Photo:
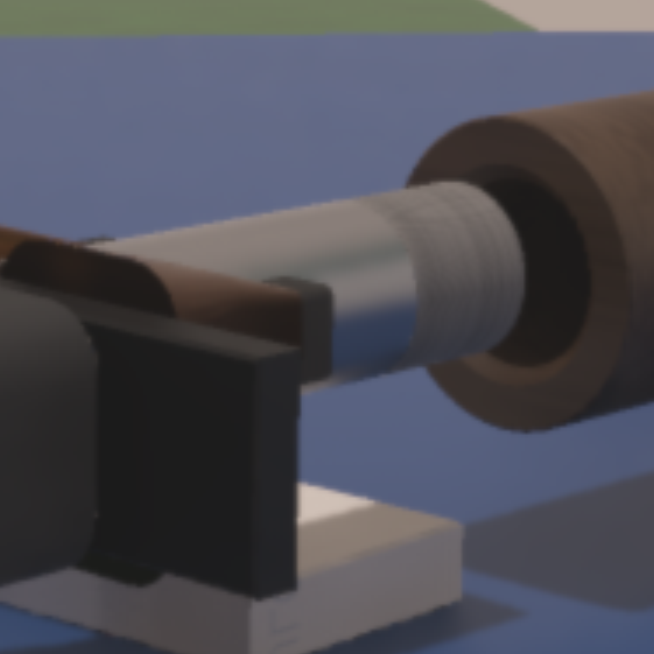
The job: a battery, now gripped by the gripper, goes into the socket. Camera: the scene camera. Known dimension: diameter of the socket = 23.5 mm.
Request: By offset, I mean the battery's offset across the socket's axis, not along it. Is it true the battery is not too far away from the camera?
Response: Yes

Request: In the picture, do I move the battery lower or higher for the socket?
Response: Move it lower in the picture.
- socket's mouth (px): [506, 274]
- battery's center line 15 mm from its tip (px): [375, 284]
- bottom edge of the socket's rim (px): [526, 368]
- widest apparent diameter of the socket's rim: 191 px
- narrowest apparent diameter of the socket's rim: 141 px
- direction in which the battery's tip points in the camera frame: [0.67, -0.09, 0.74]
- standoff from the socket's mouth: 9.4 mm
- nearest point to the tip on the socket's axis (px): [455, 285]
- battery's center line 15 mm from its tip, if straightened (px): [375, 284]
